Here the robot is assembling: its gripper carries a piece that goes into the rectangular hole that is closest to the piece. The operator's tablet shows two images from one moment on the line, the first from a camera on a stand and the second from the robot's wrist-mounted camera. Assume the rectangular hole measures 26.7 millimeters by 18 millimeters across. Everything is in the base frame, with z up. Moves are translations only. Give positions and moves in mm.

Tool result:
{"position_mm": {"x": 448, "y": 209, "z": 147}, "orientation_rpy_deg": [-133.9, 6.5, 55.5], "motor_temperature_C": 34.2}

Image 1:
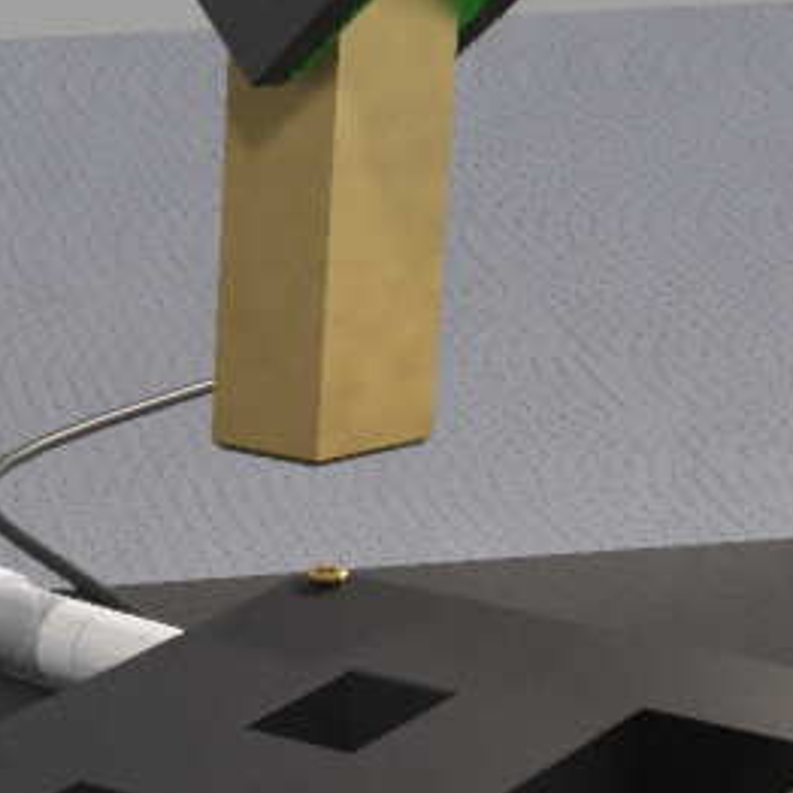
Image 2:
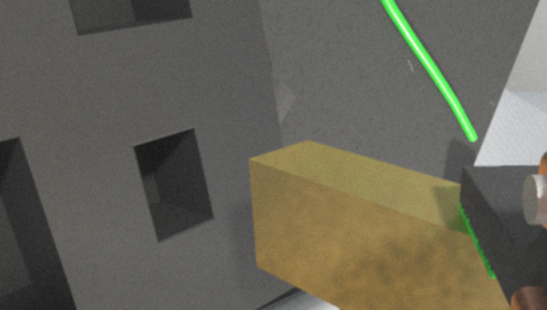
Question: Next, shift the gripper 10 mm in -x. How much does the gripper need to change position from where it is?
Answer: {"x": -10, "y": 0, "z": 0}
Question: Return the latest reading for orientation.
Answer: [-133.9, 6.5, 55.5]
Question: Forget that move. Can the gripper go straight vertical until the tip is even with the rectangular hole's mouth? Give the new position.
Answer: {"x": 448, "y": 209, "z": 110}
